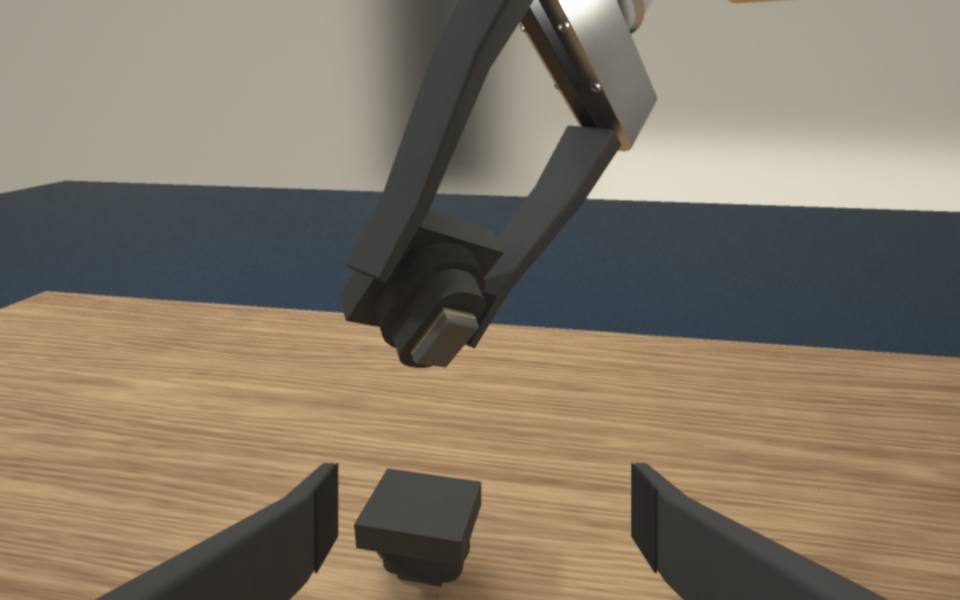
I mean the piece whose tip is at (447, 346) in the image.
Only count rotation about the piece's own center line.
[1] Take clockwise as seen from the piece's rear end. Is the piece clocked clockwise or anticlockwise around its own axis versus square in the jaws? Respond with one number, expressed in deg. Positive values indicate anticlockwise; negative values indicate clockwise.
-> -23.1
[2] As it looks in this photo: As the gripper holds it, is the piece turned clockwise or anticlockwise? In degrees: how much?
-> 23.1° anticlockwise
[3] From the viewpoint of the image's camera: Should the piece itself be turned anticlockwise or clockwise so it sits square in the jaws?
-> Clockwise
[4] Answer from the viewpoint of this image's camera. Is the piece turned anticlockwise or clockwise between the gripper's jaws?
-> Anticlockwise
